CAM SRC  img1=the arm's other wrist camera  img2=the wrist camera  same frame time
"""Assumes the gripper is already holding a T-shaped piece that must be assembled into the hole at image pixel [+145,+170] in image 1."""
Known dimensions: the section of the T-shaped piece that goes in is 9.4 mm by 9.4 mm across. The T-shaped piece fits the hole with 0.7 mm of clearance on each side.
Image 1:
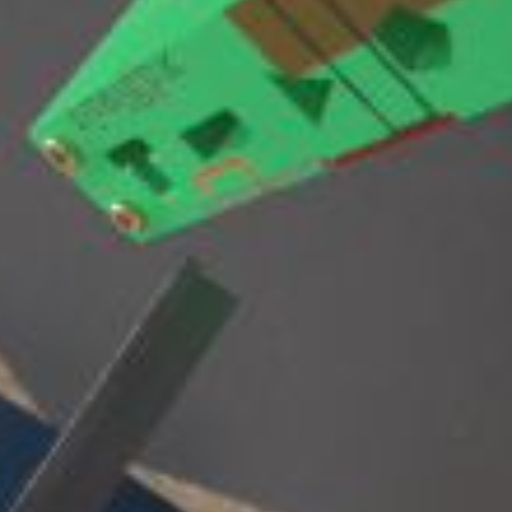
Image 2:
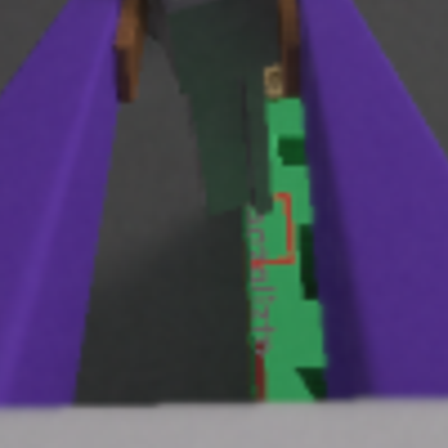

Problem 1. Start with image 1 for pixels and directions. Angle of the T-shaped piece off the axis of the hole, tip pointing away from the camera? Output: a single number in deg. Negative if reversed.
-4
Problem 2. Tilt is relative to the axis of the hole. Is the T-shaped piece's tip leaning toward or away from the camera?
It's leaning toward the camera.
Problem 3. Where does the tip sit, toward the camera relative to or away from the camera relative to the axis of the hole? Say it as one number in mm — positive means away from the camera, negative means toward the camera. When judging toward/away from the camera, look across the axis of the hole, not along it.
-9.1
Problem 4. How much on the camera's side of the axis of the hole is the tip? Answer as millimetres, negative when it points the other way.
9.1
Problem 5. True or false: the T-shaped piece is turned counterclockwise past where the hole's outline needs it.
True
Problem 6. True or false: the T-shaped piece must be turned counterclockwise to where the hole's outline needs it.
False
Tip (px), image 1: (207, 284)
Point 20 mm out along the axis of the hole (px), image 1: (70, 268)
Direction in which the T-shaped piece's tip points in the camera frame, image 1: [0.56, -0.78, 0.28]
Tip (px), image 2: (234, 196)
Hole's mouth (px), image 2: (310, 149)
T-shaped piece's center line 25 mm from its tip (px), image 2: (224, 115)
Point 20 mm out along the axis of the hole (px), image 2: (316, 95)
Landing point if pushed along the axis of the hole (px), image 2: (234, 228)
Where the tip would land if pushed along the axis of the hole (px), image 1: (258, 212)
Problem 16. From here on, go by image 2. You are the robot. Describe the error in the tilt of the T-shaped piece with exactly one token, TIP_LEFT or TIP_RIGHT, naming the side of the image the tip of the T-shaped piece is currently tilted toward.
TIP_RIGHT
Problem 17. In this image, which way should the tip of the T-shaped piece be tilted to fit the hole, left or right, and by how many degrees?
Left, 3 degrees
